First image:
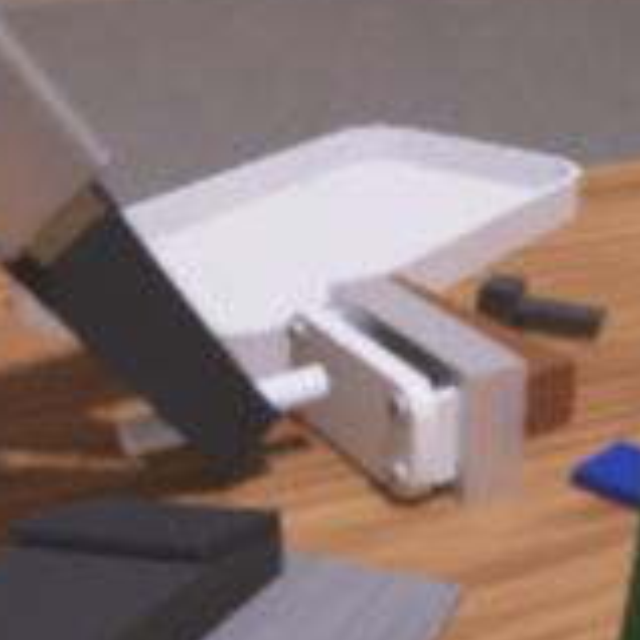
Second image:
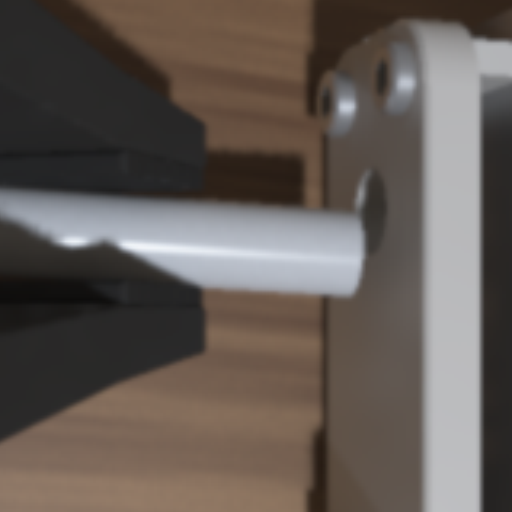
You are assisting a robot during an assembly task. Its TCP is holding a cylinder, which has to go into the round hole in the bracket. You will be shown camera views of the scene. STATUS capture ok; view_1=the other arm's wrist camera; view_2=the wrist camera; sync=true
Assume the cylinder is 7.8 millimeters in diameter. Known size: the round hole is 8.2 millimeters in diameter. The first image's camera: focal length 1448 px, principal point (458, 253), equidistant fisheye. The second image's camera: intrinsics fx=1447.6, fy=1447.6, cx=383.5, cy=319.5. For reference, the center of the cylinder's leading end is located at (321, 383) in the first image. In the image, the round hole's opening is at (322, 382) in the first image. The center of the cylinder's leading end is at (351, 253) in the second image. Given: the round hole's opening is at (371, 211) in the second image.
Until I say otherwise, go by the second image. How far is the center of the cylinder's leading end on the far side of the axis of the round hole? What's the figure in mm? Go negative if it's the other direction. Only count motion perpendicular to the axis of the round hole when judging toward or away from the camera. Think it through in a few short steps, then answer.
The second image: tip at (351, 253), round hole at (371, 211)
The first image: tip at (321, 383), round hole at (322, 382)
Let g be the gap along the axis, d the offset away from the second image's camera, and s the offset downward in the second image
s ≈ 3.9 mm
In the second image it looks 1.7 mm out along the axis: 0.94 g + 0.34 d - 0.01 s = 1.7
In the first image it looks 0.2 mm across the axis (down is positive): 0.85 d + 0.52 s = 0.2
Solving: g = 2.6 mm, d = -2.2 mm
=> -2.2
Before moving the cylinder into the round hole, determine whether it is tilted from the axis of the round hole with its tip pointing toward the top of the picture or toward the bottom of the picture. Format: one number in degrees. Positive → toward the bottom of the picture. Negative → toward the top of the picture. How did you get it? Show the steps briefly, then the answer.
Tip at (351, 253)
30 mm back along its center line: (14, 231)
If it were straight, that would be at (16, 247)
The difference has a component of 16.2 px toward the top of the picture
At about 11.76 px/mm, that's 16.2 / 11.76 = 1.4 mm
Its rear end leans asin(1.4 / 30) = 3° that way, so its tip points toward the bottom of the picture
=> 3
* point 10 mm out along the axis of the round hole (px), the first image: (282, 391)
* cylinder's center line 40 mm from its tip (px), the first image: (150, 431)
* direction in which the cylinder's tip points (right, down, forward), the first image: [0.86, -0.22, 0.46]
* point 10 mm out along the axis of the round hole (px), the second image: (268, 208)
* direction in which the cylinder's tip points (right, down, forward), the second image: [0.96, 0.05, 0.28]
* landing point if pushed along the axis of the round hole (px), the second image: (378, 253)
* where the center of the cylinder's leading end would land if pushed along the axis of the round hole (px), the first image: (331, 381)
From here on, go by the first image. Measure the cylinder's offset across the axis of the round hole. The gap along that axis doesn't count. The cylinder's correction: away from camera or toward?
Away from the camera.
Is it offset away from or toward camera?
Toward
